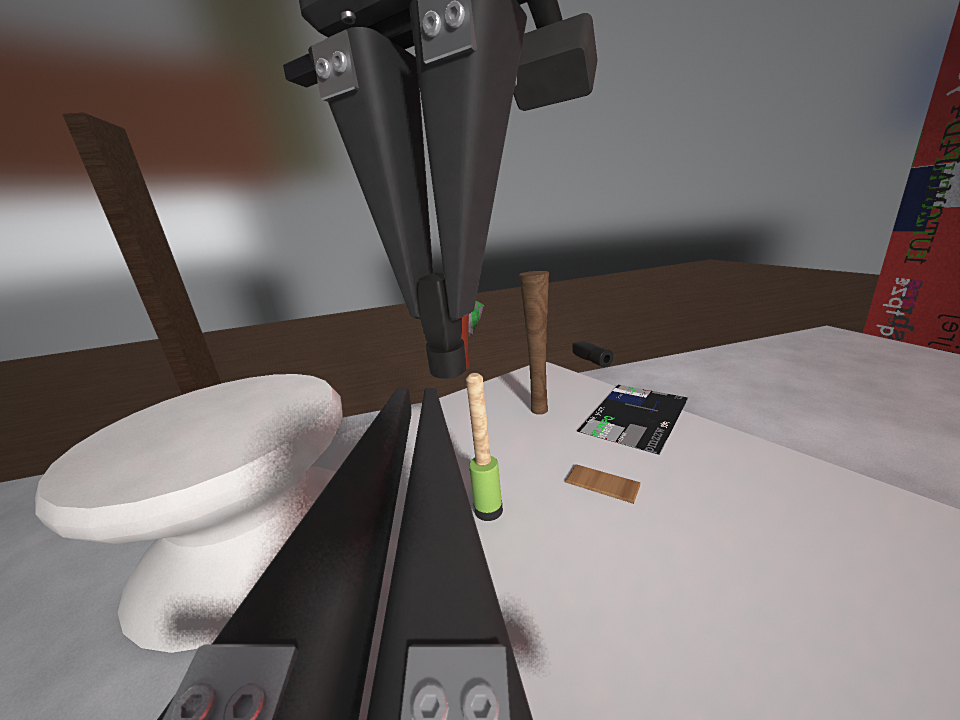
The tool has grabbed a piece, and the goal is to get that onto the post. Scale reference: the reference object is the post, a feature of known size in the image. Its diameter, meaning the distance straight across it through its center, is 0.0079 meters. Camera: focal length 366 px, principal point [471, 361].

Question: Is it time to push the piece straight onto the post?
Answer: No. Tilt the piece's upper end 8 degrees away from the viewer, pivoting on its bottom. Move the piece 11.7 mm to the right and 7.6 mm toward the viewer. Then slide it straight on.

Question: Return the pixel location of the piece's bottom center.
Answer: [448, 369]

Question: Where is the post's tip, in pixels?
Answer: [473, 375]

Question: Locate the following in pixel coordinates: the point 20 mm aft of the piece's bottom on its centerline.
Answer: [443, 331]

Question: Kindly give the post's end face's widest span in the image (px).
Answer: 10

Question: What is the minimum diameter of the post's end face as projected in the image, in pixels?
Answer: 4

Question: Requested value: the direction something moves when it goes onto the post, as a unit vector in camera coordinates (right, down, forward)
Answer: [0.10, 0.93, 0.36]

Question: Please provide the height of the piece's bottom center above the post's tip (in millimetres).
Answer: 1.3

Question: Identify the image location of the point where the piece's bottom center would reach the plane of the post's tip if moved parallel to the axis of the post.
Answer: [448, 371]
